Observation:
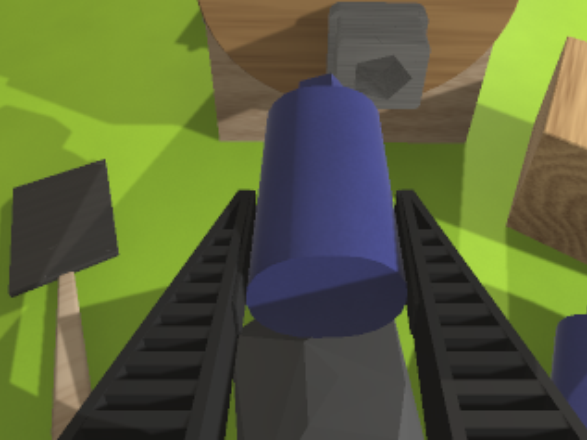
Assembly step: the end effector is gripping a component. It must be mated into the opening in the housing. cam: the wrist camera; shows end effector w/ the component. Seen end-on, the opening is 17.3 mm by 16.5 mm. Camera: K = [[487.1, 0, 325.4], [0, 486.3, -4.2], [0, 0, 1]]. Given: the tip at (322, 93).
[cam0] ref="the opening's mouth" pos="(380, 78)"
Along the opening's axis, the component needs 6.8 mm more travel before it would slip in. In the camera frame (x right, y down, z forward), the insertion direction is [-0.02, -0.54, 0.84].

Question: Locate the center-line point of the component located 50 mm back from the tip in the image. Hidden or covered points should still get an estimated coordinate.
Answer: (326, 275)
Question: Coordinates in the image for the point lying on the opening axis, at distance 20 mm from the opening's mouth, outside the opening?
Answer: (389, 132)
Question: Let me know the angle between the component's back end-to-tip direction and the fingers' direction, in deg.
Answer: 4.2 degrees
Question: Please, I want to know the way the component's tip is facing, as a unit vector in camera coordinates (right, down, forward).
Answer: [-0.02, -0.50, 0.87]
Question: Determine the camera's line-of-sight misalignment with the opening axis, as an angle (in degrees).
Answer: 43.0 degrees
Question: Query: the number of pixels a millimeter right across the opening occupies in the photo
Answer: 3.5
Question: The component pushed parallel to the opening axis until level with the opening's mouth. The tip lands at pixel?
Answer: (322, 76)
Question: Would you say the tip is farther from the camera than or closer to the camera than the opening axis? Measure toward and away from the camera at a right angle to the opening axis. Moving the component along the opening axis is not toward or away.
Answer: closer
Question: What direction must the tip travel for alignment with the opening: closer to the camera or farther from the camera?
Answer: farther
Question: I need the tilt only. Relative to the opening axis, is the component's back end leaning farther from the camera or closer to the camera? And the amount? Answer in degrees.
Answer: closer, 2.8 degrees
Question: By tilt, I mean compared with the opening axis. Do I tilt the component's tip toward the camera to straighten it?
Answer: Yes.
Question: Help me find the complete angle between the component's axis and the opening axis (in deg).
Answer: 2.9 degrees
